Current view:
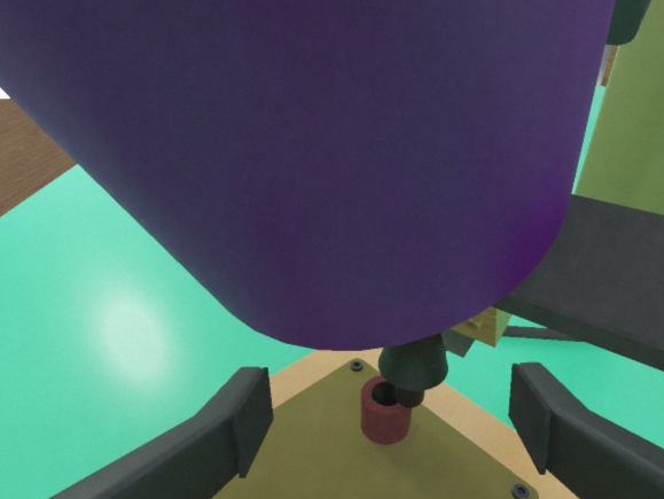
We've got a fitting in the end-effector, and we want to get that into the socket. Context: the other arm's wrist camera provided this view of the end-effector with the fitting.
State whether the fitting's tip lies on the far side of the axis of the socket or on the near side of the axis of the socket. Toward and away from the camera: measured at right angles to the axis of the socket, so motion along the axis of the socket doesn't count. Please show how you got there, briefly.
Leading end at (409, 397), socket at (387, 393)
Gap along the axis ≈ 2.8 mm
Pushed straight in, it lands at (408, 403)
Its miss has a component of 8.2 px to the near side
Scale that way ≈ 2.22 px/mm
Offset = 8.2 / 2.22 = 3.7 mm
=> Near side
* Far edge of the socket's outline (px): (388, 381)
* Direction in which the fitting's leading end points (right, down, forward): [-0.04, 0.80, 0.60]
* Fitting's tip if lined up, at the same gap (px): (387, 387)
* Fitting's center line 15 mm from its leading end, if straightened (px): (412, 366)
